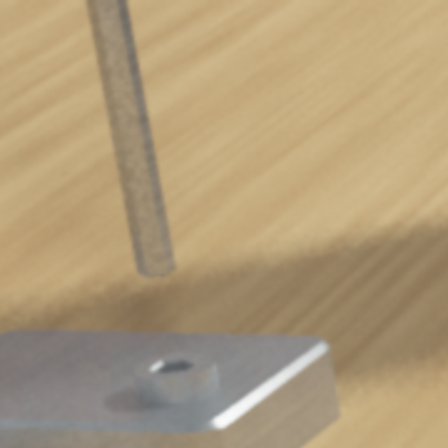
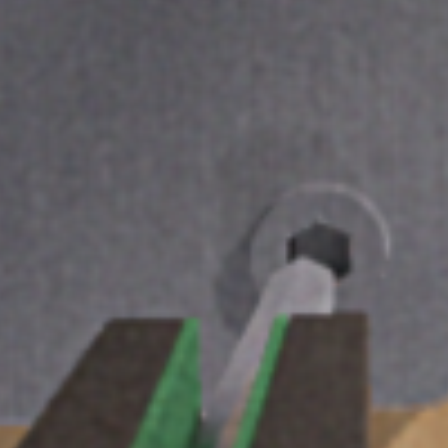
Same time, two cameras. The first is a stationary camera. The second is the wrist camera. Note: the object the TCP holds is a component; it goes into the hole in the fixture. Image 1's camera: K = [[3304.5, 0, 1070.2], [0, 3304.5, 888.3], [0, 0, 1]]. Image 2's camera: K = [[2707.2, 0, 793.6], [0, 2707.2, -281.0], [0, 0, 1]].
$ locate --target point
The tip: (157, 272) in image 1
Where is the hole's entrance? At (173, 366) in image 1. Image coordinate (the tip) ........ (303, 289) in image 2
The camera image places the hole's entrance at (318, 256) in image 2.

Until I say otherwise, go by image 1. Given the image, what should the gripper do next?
It's lined up and straight, so push it straight in.
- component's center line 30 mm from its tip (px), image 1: (110, 20)
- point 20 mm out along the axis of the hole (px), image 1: (143, 204)
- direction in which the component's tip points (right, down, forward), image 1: [0.05, 0.89, 0.46]
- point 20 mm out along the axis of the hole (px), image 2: (290, 320)
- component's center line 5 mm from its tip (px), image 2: (296, 305)
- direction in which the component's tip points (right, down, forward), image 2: [-0.09, -0.01, 1.00]
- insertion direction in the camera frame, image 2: [-0.08, -0.01, 1.00]
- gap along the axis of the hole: 11.6 mm
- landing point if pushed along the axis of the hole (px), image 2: (318, 253)
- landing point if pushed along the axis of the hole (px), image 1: (174, 365)
